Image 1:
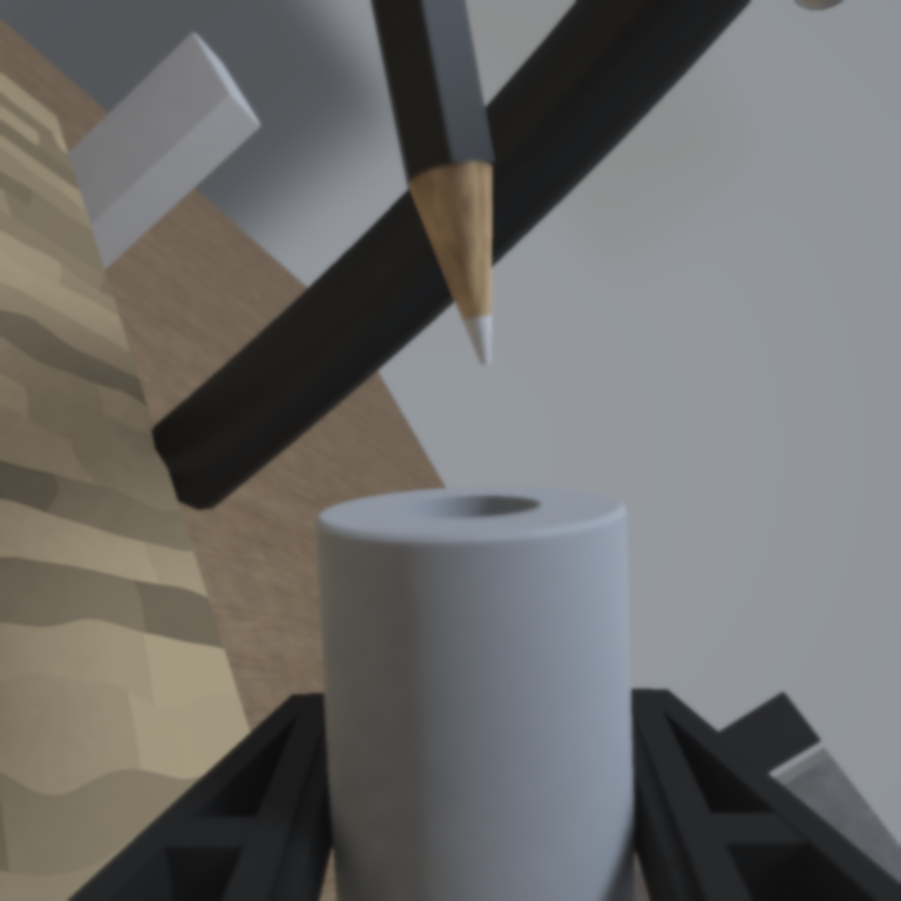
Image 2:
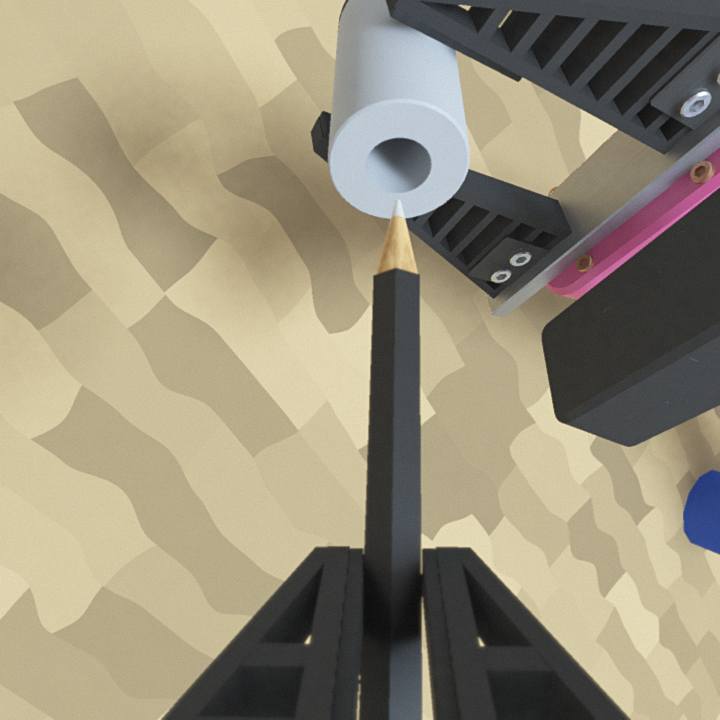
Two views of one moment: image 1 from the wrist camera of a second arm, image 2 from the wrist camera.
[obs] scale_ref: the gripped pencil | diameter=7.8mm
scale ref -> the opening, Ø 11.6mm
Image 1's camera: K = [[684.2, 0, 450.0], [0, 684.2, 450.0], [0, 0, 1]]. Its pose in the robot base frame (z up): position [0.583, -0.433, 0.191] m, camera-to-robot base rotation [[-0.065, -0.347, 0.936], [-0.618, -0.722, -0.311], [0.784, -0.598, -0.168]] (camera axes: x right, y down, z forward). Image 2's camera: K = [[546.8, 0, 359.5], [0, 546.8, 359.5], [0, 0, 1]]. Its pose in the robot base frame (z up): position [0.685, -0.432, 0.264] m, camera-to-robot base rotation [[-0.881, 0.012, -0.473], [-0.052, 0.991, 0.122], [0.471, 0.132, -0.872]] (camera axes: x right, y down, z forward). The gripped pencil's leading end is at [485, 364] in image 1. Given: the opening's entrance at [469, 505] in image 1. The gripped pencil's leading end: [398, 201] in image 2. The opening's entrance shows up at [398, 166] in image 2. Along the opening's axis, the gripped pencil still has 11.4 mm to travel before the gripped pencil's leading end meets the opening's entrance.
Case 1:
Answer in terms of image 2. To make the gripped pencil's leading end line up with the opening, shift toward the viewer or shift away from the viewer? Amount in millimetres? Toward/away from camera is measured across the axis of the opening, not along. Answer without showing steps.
away, 2.3 mm

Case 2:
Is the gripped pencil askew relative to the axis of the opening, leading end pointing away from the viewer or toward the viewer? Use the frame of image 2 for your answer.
toward

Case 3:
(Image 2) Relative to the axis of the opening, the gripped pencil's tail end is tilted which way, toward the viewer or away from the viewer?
away

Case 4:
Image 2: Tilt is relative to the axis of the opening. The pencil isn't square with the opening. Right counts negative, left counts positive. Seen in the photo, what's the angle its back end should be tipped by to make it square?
-2°

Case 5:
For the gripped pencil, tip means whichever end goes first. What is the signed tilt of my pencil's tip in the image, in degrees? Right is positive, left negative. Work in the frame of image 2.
2°
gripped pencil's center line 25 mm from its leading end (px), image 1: [424, 44]
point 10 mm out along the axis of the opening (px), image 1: [464, 381]
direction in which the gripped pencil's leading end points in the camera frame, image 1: [0.19, 0.97, 0.13]
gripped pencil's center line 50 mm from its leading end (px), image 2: [393, 526]
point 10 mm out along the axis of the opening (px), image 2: [399, 206]
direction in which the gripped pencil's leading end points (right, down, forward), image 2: [0.04, -0.92, 0.40]
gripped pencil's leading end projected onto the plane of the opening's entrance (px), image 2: [396, 155]
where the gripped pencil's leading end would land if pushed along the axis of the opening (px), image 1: [490, 502]

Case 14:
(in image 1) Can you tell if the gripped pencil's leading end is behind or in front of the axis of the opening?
behind

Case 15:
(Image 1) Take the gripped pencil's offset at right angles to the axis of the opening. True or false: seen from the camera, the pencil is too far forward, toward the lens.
False
